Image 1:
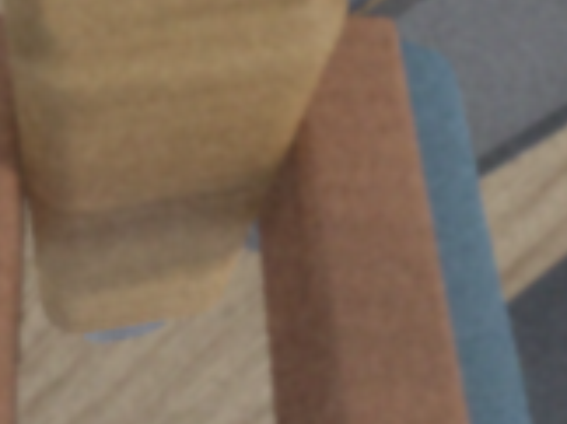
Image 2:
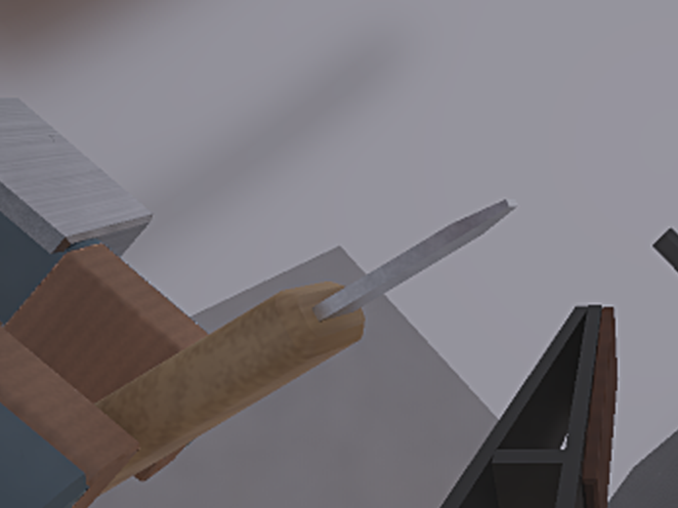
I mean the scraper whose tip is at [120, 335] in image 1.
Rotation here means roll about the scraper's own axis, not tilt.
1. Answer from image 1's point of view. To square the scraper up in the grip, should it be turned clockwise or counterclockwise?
clockwise

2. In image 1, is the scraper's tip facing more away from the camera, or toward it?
away

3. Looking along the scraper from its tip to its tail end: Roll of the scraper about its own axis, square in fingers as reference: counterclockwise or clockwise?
clockwise

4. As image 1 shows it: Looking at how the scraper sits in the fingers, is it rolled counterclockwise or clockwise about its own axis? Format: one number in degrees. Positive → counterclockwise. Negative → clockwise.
10
